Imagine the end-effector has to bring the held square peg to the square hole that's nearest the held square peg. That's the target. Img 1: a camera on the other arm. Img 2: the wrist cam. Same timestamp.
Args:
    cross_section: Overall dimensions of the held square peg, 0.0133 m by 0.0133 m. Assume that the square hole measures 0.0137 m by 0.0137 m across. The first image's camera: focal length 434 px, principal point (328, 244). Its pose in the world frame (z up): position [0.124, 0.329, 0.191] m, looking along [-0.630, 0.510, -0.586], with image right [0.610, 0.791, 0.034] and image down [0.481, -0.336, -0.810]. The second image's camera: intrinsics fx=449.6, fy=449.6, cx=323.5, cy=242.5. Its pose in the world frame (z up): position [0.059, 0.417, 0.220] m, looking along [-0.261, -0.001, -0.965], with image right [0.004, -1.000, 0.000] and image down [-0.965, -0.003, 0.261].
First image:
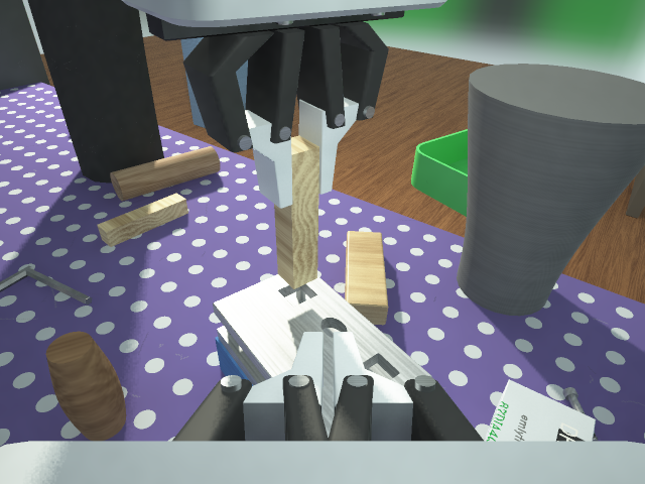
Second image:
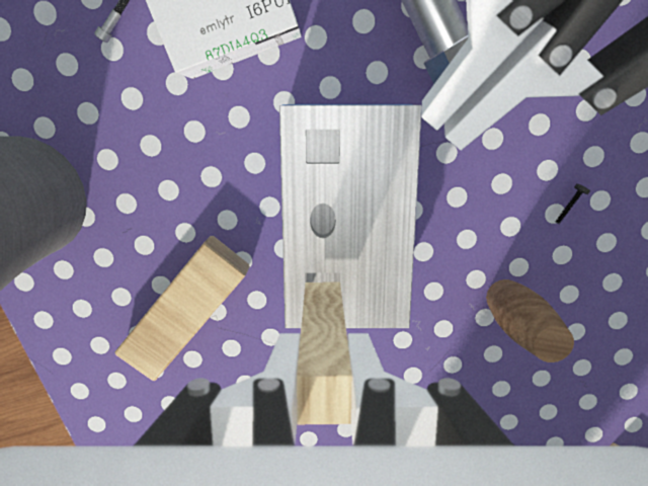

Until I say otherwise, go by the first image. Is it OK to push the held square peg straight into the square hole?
Yes. It's lined up and straight, so push it straight in.

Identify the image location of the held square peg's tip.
(297, 276)

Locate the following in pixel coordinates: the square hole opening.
(297, 292)

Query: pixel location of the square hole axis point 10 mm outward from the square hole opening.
(297, 276)

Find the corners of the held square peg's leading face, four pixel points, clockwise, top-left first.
(277, 274), (301, 263), (317, 278), (293, 289)

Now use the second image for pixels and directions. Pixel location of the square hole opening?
(322, 289)

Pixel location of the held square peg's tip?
(322, 298)

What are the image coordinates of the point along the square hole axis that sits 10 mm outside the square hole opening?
(322, 298)

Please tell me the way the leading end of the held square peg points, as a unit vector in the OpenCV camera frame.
[-0.01, -0.26, 0.97]

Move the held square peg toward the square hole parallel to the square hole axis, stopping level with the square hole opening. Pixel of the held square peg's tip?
(322, 288)

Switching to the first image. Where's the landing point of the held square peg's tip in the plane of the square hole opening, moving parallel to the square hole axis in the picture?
(297, 292)
